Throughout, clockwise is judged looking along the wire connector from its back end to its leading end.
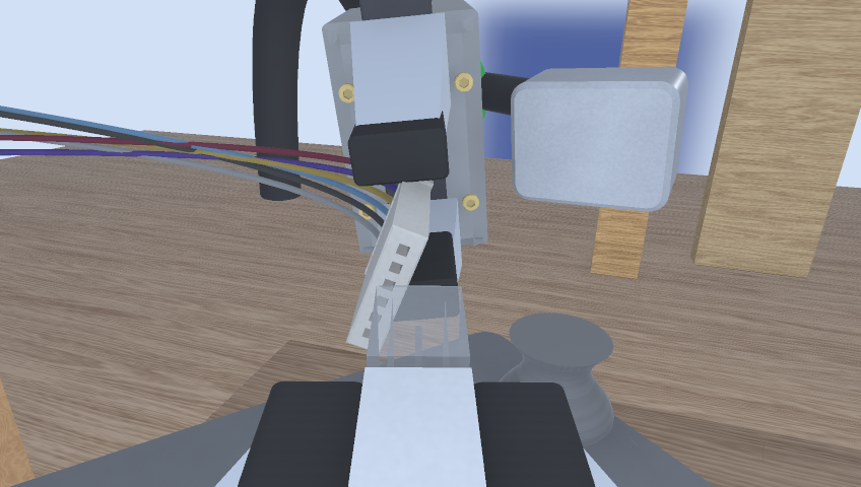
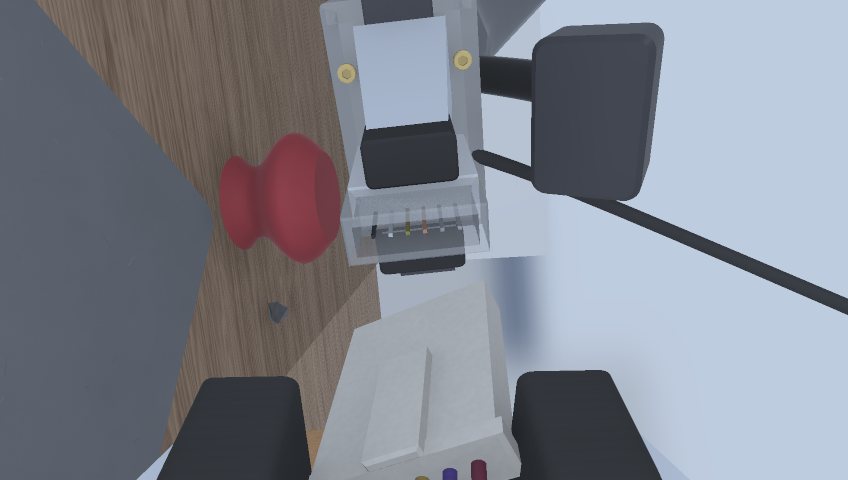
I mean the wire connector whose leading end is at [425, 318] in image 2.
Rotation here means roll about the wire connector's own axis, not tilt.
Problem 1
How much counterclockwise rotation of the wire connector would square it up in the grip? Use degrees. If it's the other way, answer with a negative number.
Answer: -27
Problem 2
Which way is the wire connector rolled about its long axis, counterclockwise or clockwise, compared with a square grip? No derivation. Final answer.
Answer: counterclockwise
